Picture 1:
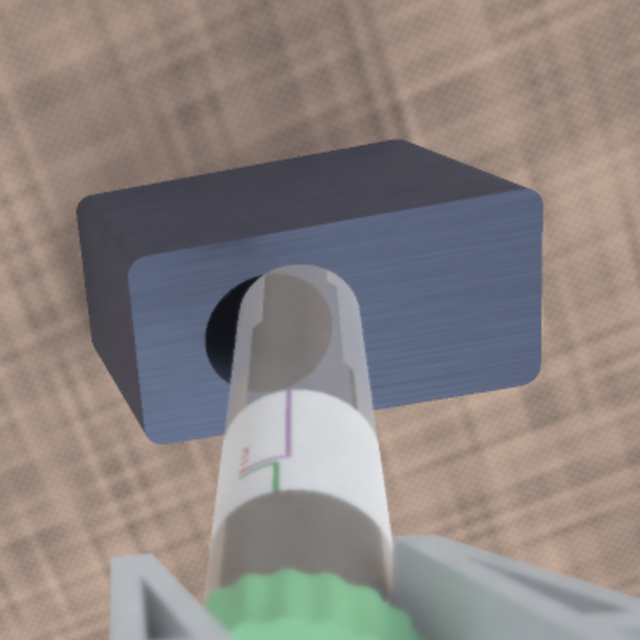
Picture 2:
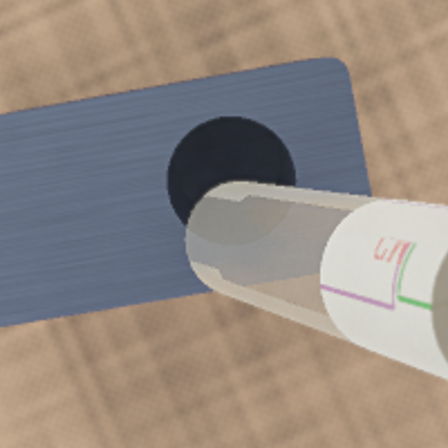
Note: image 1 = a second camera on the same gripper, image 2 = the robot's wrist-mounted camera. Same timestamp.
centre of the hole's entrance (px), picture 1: [268, 334]
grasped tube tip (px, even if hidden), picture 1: [298, 315]
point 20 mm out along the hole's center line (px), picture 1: [312, 376]
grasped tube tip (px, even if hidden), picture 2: [237, 237]
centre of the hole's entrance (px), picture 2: [231, 180]
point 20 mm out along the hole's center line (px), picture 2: [233, 192]
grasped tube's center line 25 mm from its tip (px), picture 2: [301, 253]
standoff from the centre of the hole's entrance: 13.3 mm
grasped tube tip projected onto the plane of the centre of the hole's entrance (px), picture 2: [235, 227]
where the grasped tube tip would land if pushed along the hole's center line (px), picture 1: [269, 291]

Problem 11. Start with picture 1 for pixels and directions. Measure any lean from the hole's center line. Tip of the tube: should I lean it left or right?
Left.

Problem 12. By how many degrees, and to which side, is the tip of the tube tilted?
19° to the right

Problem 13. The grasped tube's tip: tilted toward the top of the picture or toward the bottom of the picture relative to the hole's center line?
up

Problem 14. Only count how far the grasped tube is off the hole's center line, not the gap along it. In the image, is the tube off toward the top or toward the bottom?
Top

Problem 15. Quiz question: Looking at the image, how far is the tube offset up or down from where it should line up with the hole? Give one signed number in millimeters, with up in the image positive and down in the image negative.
+7.6 mm
